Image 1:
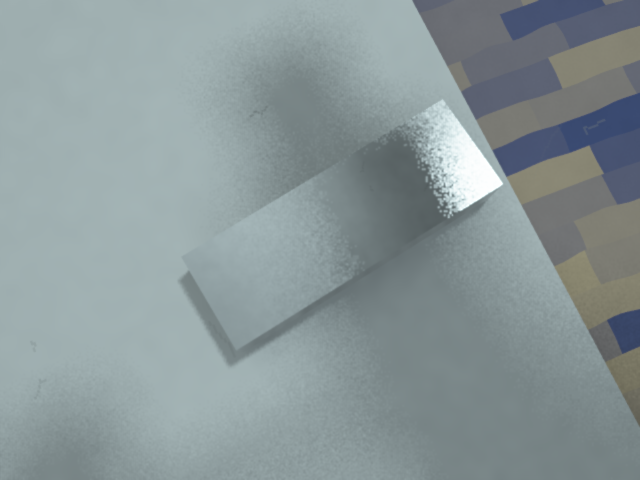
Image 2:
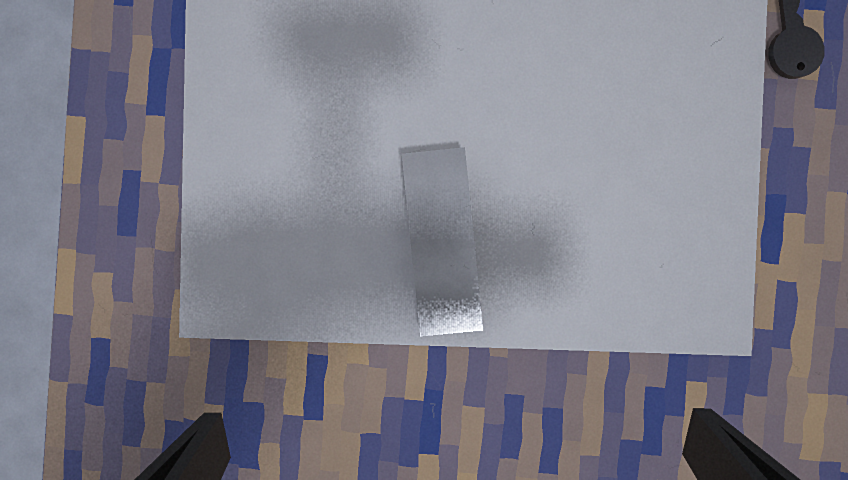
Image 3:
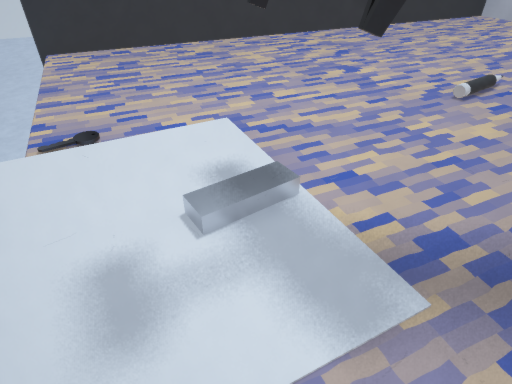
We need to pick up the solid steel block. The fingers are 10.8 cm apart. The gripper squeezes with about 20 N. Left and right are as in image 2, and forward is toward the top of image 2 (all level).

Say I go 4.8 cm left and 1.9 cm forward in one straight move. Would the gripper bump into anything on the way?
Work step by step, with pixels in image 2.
Path of the gripper's tip: [455, 433] to [252, 351]
Height above the table: 12.7 cm to 12.7 cm
Nothing is in the way.
Answer: No.
